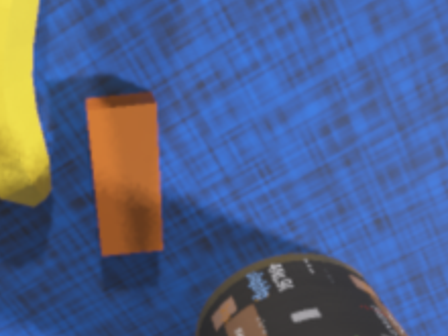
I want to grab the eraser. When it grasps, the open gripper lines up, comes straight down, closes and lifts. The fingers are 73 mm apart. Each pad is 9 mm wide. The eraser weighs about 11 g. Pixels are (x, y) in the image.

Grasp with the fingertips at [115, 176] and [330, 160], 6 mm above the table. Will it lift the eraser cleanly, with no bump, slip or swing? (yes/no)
no
